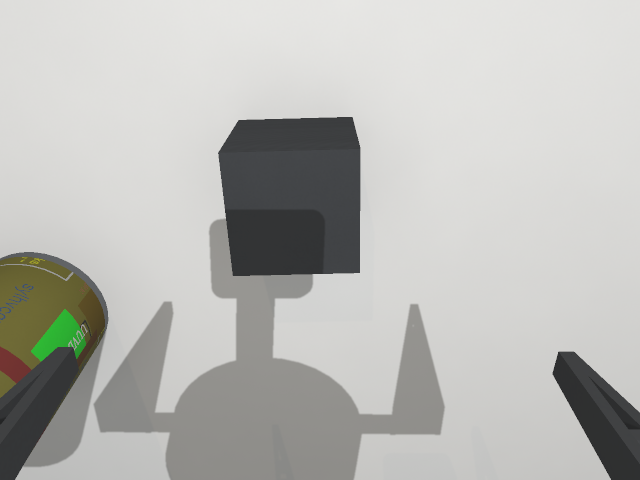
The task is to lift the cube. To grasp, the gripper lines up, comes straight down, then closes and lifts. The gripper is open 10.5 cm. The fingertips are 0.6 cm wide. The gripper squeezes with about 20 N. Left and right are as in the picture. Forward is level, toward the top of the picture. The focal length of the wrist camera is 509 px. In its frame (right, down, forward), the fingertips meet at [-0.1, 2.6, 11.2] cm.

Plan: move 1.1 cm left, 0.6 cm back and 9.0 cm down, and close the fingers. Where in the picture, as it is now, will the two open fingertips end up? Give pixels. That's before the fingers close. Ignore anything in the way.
[152, 218] and [426, 220]

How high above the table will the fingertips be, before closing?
4.4 cm

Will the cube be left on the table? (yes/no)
no
